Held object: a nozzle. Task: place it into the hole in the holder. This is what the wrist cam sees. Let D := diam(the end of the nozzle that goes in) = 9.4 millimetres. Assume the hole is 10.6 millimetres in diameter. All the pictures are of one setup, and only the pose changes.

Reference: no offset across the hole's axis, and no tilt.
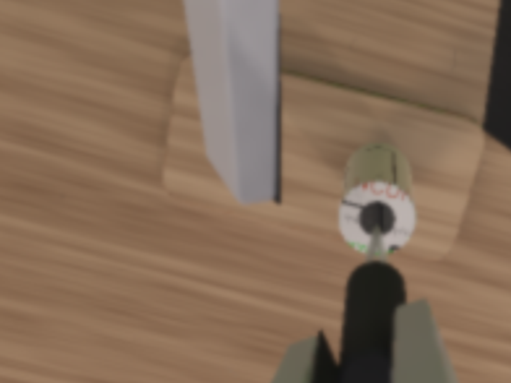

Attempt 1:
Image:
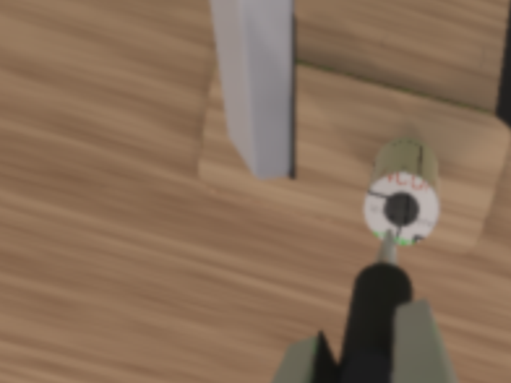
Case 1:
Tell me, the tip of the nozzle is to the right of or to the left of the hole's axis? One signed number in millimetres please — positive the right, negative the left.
-2.7
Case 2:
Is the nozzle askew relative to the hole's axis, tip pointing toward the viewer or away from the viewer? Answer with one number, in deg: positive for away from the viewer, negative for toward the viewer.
0
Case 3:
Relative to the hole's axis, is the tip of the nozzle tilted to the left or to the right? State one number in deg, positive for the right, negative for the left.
-1
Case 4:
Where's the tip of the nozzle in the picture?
(389,231)
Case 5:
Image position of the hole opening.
(401,209)
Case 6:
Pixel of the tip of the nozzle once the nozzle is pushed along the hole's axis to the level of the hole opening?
(391,213)

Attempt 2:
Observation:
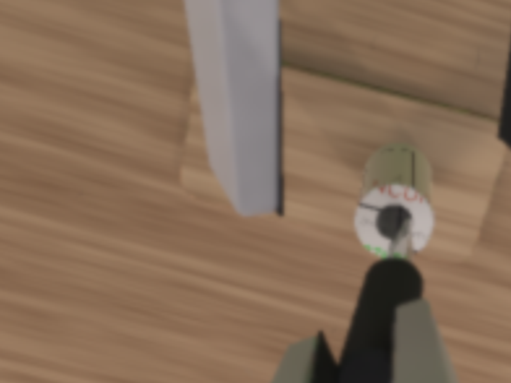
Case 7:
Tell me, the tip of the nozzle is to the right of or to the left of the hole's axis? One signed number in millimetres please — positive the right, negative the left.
3.9
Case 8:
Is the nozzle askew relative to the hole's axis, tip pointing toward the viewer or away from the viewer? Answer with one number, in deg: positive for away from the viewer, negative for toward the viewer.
-1
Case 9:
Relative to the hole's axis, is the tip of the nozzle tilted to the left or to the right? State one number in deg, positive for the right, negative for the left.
4
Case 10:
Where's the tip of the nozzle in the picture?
(408,221)
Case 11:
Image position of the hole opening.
(394,222)
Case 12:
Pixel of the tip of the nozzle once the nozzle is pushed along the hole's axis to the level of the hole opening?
(408,216)

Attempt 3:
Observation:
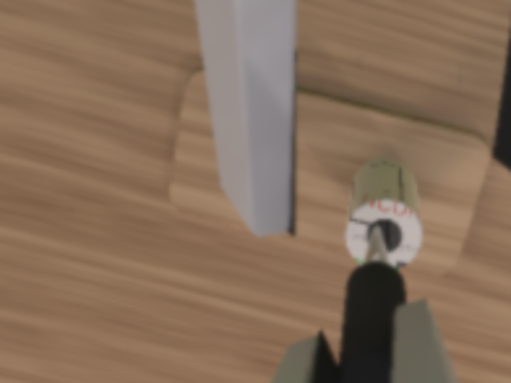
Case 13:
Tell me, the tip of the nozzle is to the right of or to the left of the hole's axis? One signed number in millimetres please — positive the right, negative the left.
-2.0
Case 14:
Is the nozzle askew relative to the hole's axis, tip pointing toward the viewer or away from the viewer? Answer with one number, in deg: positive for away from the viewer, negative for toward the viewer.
0
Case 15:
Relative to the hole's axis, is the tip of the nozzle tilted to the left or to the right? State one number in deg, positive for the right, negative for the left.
0
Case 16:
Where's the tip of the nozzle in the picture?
(376,229)
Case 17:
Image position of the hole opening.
(384,236)
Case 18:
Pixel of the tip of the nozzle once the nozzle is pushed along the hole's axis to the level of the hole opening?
(377,219)

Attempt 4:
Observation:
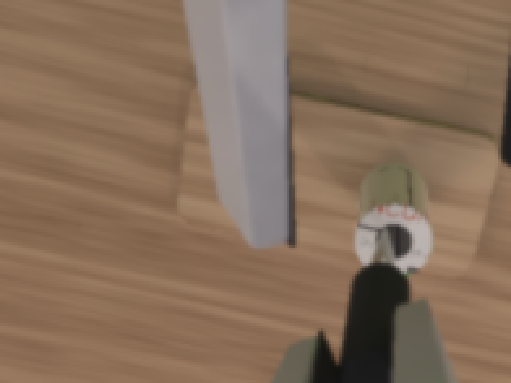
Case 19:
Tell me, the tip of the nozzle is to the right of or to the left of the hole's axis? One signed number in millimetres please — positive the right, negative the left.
-2.4
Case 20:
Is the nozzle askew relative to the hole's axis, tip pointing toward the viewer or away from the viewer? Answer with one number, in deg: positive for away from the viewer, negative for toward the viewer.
0
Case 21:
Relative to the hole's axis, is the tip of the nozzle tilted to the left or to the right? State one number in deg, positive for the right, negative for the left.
1
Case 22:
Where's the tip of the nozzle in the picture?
(385,231)
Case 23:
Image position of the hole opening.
(393,241)
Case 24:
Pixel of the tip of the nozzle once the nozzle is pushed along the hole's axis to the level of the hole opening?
(385,228)

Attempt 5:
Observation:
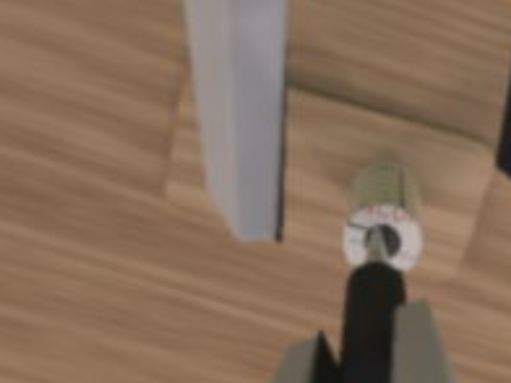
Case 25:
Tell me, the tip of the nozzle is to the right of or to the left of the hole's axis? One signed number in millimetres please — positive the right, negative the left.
-1.7
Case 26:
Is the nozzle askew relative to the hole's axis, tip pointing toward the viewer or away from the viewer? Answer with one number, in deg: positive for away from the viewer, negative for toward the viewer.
0
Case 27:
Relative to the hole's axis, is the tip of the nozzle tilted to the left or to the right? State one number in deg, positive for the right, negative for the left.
-1
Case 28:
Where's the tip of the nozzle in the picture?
(376,229)
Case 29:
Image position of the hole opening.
(382,242)
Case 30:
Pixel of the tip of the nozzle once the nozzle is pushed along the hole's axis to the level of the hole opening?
(376,228)

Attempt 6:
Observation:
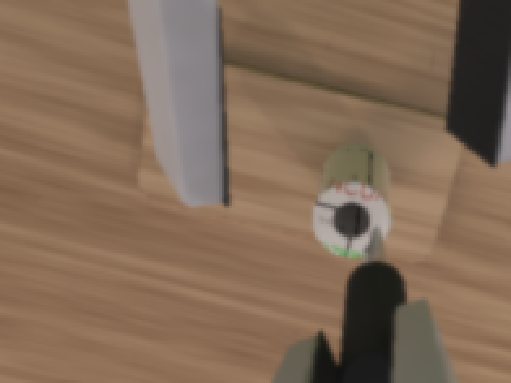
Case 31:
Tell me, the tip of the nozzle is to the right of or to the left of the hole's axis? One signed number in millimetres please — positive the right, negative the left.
7.2
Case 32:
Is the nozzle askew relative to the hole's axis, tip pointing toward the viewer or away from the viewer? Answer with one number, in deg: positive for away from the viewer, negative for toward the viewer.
0
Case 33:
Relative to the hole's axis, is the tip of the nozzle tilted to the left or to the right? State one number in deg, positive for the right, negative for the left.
0
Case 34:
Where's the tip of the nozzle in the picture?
(376,229)
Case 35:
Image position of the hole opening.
(351,220)
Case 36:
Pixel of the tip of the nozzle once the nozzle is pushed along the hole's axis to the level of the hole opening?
(377,223)

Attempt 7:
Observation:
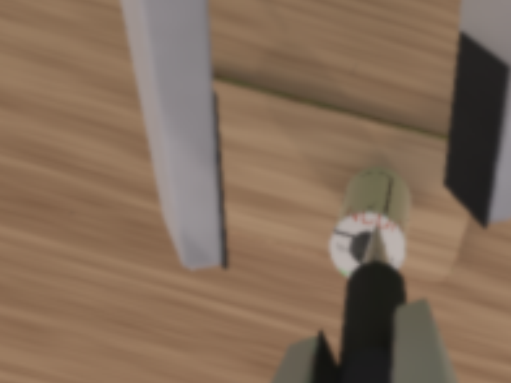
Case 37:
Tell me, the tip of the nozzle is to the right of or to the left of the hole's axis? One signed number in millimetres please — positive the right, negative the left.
1.5
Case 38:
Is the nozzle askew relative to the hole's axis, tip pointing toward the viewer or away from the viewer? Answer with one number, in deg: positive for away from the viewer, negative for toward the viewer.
2
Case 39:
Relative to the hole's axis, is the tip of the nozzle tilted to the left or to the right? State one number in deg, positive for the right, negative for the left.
-3
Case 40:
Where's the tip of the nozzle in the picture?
(376,229)
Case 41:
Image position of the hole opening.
(367,248)
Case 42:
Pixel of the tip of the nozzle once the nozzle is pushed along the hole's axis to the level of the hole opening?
(378,220)
